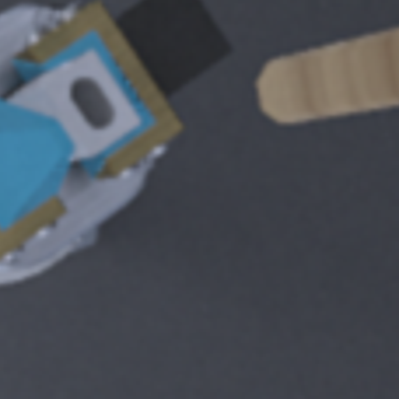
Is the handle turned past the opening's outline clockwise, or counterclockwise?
clockwise

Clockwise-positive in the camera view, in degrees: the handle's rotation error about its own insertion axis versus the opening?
23.6°

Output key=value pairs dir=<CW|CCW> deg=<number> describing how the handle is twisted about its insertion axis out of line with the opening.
dir=CW deg=23.6

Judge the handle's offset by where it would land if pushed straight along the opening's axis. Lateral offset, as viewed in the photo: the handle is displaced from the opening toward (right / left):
Right

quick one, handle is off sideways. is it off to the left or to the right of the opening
to the right

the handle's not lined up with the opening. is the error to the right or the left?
to the right

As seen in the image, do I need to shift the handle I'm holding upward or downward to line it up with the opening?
upward

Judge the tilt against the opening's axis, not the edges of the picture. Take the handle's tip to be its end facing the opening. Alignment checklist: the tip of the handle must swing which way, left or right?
right

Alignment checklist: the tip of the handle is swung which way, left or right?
left

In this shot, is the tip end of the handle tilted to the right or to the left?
It's tilted to the left.
